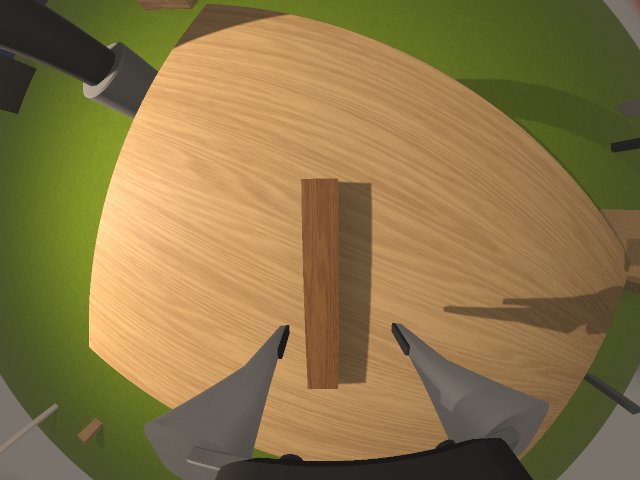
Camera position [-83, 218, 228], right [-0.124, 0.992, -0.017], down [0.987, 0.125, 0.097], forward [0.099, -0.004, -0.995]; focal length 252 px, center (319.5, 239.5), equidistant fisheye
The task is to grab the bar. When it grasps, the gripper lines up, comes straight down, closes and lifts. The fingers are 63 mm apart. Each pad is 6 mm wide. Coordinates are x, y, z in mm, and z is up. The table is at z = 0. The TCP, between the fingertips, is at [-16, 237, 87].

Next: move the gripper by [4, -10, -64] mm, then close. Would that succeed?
No.

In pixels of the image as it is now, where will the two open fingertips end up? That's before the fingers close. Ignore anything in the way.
[287, 299] and [361, 298]

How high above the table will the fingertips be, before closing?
23 mm
